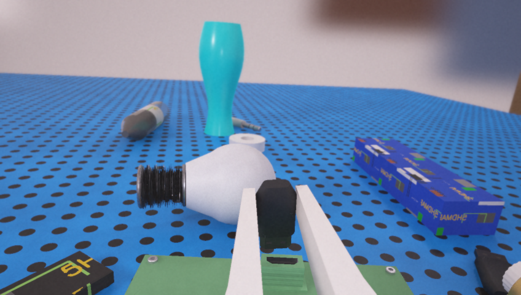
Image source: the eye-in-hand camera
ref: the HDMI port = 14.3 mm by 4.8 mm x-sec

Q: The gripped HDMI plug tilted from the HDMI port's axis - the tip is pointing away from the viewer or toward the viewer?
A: away

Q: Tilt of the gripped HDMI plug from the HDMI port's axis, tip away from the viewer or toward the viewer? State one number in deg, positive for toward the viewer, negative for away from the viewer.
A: -17

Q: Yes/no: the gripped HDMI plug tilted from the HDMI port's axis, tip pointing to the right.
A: yes

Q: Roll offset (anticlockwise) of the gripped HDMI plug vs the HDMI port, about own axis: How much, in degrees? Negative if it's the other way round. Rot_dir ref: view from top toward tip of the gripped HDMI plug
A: 2

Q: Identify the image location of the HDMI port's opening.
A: [282, 260]

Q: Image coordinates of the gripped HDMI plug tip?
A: [275, 245]

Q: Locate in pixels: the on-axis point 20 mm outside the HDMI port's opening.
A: [286, 221]

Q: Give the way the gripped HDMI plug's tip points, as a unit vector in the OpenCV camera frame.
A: [0.02, 0.83, 0.55]

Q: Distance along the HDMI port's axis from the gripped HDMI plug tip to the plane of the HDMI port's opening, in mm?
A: 6.2 mm

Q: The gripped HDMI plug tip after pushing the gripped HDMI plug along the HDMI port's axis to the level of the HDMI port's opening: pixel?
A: [274, 256]

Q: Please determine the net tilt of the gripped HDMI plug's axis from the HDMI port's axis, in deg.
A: 17 deg
